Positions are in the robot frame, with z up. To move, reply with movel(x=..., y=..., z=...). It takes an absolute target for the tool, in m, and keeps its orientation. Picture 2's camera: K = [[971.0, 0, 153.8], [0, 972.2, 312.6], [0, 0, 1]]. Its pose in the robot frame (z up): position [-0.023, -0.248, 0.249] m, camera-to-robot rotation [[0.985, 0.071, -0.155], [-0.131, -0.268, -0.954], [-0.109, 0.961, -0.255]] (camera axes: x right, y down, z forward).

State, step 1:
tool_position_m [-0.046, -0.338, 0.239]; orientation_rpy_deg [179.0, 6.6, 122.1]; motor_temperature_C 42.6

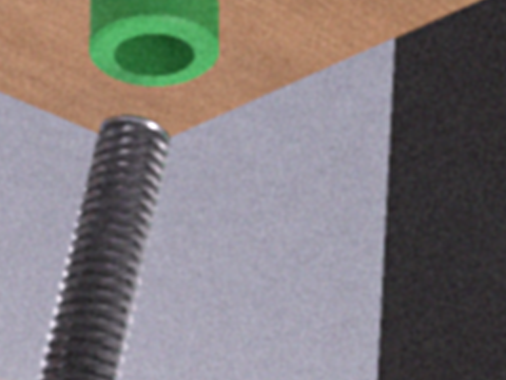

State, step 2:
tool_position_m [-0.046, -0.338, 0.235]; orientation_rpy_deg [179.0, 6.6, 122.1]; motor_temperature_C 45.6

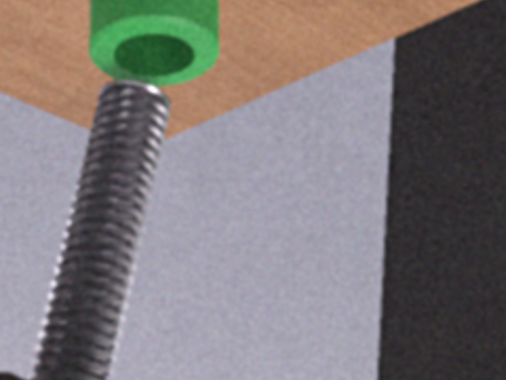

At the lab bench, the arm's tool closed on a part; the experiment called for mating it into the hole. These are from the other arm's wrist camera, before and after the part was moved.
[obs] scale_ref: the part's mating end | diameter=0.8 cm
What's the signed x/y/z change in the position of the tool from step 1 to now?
[0.000, 0.000, -0.004]
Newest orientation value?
[179.0, 6.6, 122.1]
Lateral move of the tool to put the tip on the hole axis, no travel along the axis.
movel(x=-0.044, y=-0.334, z=0.235)
